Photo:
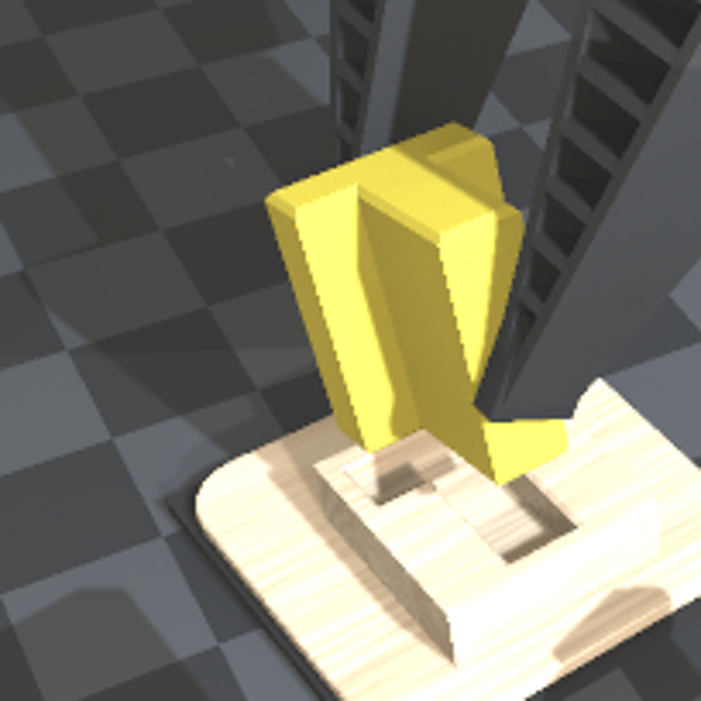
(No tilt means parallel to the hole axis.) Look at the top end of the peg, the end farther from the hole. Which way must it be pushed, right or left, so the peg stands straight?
Right
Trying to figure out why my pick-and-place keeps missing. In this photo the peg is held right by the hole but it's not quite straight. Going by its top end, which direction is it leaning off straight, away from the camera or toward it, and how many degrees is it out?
Away from the camera, 11°
